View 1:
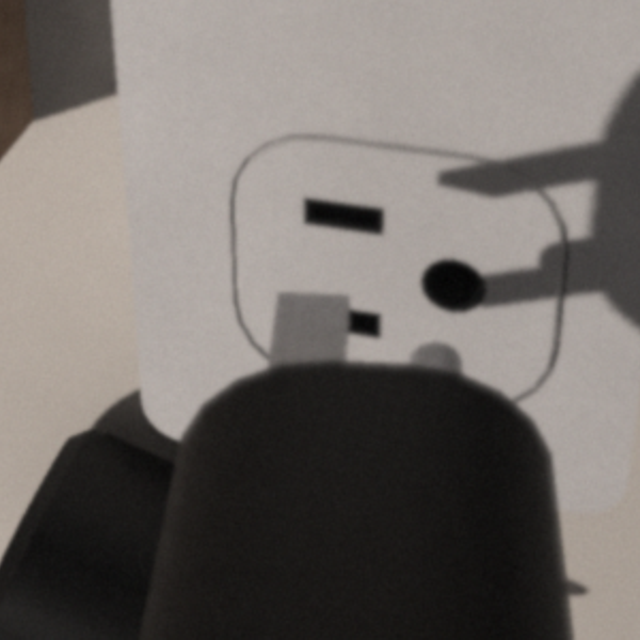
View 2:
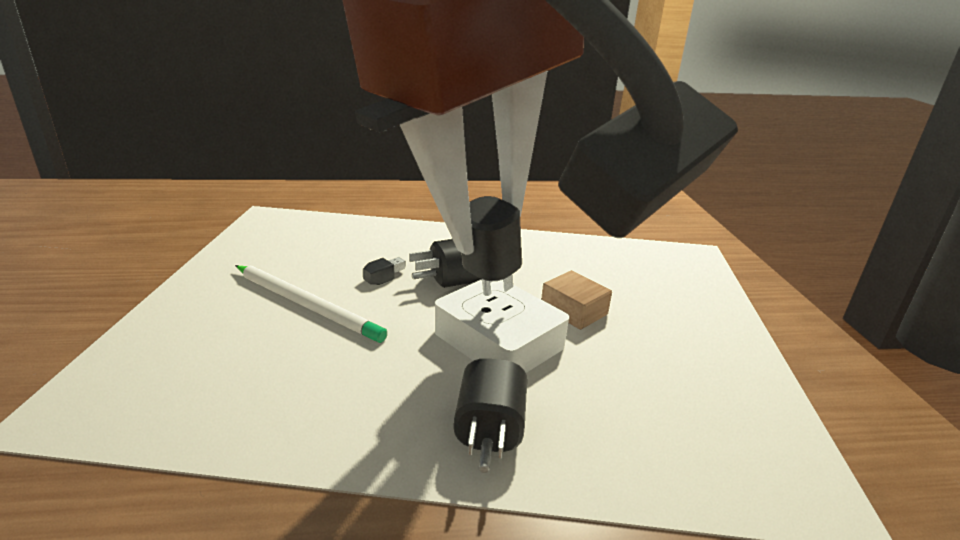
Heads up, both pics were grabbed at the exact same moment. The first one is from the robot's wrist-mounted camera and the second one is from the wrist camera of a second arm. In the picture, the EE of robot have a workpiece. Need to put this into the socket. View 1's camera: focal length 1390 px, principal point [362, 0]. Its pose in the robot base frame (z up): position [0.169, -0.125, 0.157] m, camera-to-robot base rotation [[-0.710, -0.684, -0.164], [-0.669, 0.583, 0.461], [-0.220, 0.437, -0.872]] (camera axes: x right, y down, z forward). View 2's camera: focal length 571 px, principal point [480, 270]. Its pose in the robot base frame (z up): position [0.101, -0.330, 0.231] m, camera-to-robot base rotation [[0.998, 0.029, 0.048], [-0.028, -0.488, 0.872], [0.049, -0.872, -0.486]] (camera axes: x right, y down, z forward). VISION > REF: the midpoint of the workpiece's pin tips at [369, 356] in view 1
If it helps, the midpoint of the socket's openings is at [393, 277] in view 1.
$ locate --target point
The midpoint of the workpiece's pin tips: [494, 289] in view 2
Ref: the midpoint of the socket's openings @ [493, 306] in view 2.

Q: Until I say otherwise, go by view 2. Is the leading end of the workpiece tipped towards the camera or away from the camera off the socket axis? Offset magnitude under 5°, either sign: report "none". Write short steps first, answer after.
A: Leading end at [494, 289]
50 mm back along its center line: [488, 215]
If it were straight, that would be at [500, 209]
The difference has a component of 5.3 px towards the camera
At about 0.75 px/mm, that's 5.3 / 0.75 = 7.1 mm
Its rear end leans asin(7.1 / 50) = 8° that way, so its leading end points away from the camera
Answer: away

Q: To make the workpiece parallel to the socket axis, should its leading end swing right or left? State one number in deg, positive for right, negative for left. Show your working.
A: Leading end at [494, 289]
50 mm back along its center line: [488, 215]
If it were straight, that would be at [500, 209]
The difference has a component of 11.7 px left
At about 1.89 px/mm, that's 11.7 / 1.89 = 6.2 mm
Its rear end leans asin(6.2 / 50) = 7° that way, so its leading end points right
Answer: -7
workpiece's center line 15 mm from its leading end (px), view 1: [364, 482]
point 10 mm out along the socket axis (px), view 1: [372, 344]
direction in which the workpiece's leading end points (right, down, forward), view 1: [0.03, -0.45, 0.89]
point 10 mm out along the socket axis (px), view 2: [494, 291]
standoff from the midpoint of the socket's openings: 11.9 mm
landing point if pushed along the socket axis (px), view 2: [493, 306]
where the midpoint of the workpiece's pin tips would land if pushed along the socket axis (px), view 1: [396, 275]

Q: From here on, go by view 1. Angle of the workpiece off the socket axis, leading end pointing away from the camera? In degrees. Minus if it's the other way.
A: 3

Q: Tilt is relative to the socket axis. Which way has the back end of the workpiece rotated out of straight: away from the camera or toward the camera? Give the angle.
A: Toward the camera, 3°
